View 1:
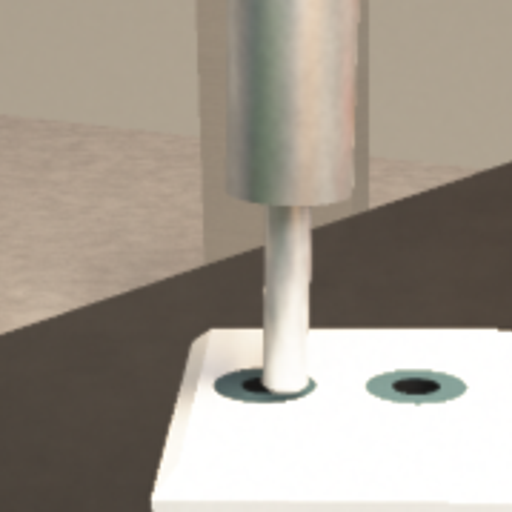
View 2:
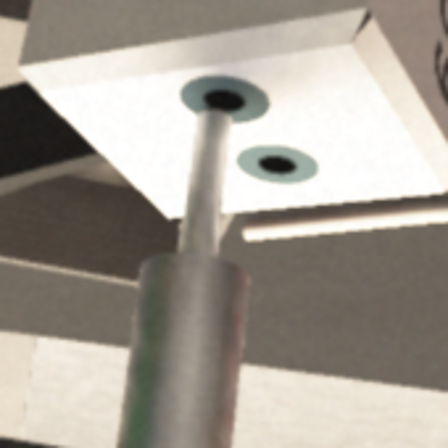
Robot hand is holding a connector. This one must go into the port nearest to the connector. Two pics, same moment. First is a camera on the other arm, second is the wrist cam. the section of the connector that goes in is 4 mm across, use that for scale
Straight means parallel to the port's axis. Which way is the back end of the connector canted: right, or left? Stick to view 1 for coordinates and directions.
It's canted right.
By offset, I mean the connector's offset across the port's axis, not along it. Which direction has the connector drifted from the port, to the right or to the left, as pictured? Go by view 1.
It has drifted to the right.
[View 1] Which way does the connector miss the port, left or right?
right
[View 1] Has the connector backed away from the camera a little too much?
No
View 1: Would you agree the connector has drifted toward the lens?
Yes
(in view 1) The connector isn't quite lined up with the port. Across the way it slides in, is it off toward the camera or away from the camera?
toward
